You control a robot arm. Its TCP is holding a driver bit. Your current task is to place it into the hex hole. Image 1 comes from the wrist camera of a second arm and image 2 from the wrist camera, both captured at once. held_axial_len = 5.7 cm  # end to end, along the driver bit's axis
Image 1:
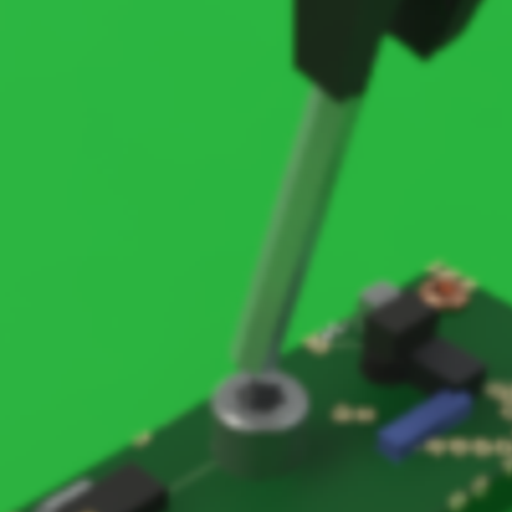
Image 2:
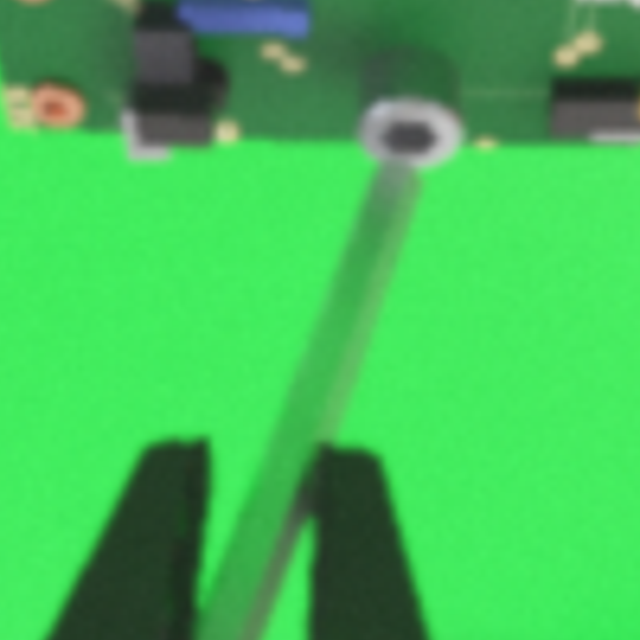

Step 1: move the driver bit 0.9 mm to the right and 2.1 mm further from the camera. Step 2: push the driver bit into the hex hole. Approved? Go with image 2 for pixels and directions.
Not yet. That move goes the wrong way. Swing the driver bit's tail end 14° to the right and 5° further from the camera, pivoting on its tip. Shift the driver bit 0.9 mm to the right and 2.1 mm nearer to the camera. Then slide it straight in.
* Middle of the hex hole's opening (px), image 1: (260, 396)
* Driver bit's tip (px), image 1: (251, 364)
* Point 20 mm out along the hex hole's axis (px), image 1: (269, 216)
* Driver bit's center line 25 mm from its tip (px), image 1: (328, 123)
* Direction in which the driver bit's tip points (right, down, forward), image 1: [-0.21, 0.76, 0.61]
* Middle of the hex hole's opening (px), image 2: (409, 138)
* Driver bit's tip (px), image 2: (398, 173)
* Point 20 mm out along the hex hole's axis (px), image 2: (409, 339)
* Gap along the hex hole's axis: 2.1 mm
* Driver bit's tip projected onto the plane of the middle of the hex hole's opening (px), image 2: (398, 154)
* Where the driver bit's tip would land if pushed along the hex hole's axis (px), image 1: (250, 382)

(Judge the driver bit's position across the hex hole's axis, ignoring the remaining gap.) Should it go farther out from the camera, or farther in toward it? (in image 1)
Farther in toward the camera, 2.1 mm.

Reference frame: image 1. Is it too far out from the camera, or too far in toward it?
Too far out from the camera, 2.1 mm.
